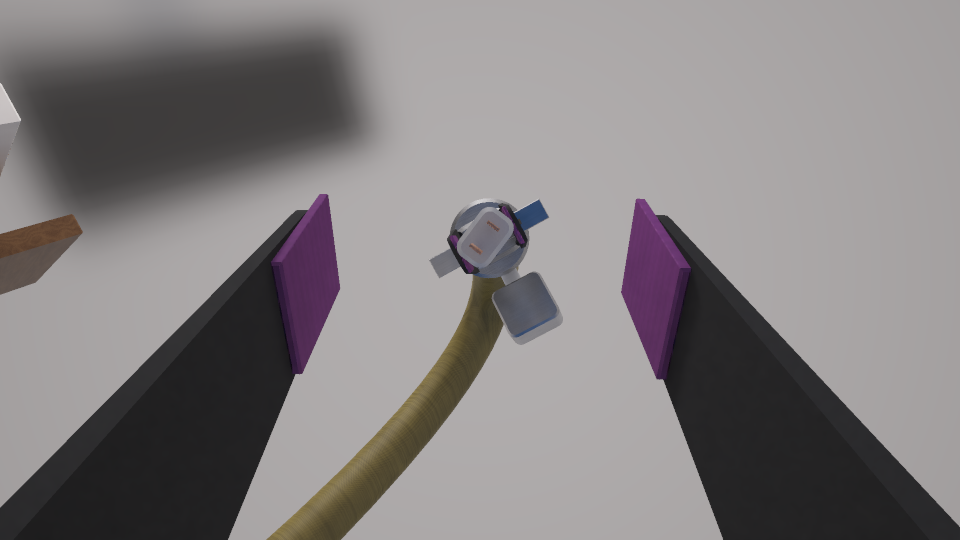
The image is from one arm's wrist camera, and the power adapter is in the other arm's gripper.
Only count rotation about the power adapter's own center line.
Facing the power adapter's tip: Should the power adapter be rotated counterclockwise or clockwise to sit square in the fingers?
Clockwise
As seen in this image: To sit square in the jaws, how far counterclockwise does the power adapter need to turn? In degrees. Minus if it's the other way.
-24
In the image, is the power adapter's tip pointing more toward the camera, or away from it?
Toward
